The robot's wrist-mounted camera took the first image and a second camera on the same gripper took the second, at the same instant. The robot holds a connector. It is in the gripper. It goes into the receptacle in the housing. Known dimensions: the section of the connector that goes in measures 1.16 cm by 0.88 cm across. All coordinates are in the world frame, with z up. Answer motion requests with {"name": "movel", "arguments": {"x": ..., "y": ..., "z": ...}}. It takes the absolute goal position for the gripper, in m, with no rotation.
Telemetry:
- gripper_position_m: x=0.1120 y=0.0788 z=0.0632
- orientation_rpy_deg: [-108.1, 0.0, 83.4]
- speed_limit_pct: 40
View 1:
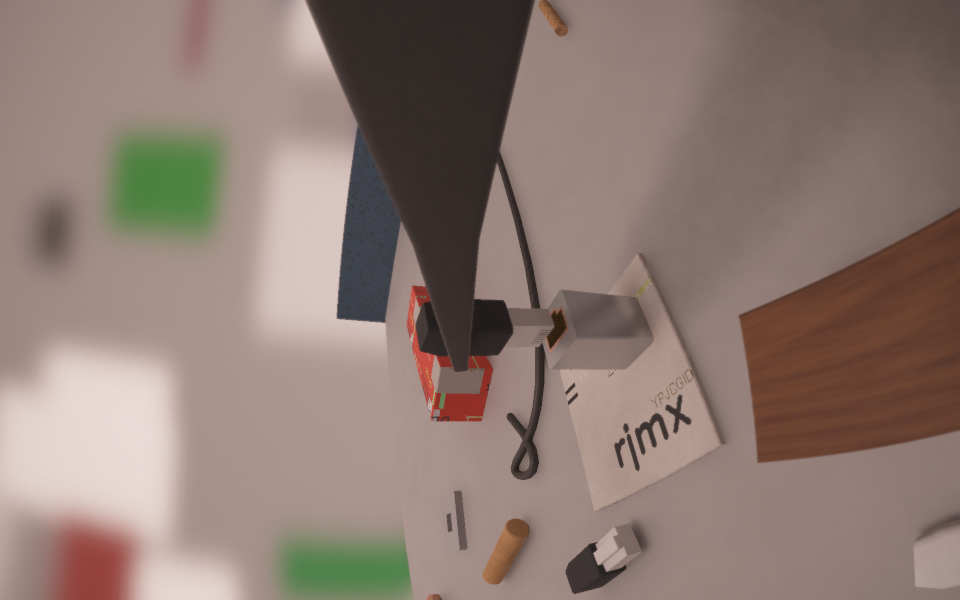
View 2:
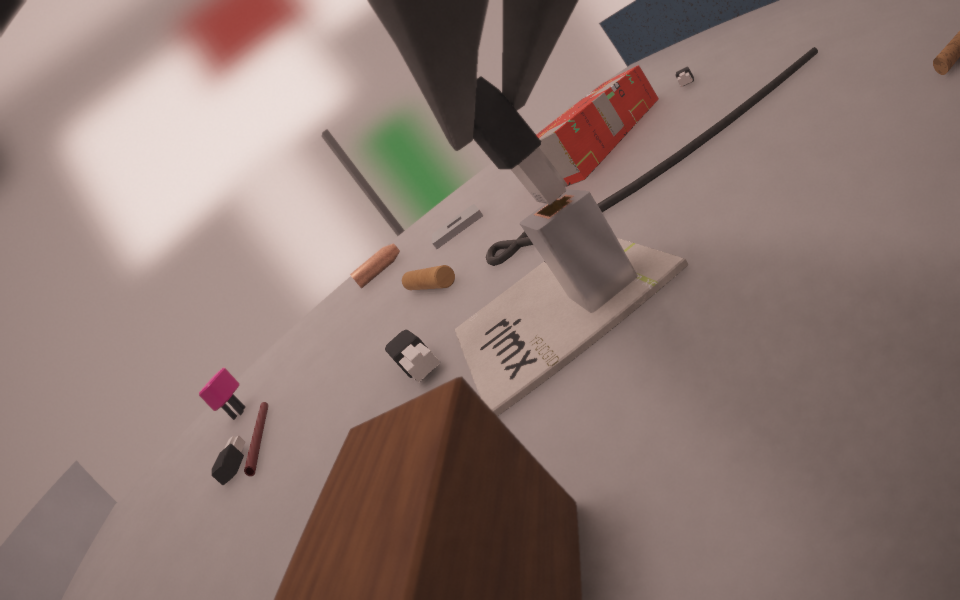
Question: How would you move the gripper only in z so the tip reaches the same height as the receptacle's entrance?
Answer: {"name": "movel", "arguments": {"x": 0.1120, "y": 0.0788, "z": 0.0609}}
